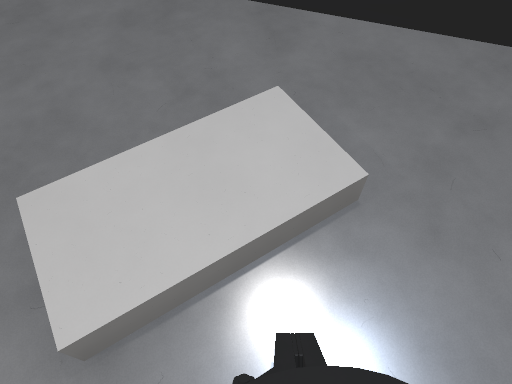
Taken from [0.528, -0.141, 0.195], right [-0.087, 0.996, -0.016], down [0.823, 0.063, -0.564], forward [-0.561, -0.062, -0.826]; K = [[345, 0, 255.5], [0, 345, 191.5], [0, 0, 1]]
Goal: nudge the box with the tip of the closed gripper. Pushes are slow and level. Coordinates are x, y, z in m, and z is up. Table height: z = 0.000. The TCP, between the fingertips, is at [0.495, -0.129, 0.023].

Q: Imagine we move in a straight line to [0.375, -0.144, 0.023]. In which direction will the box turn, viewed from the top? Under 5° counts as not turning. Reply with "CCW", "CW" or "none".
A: CCW

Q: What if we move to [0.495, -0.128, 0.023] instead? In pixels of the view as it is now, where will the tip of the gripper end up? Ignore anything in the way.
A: [297, 344]
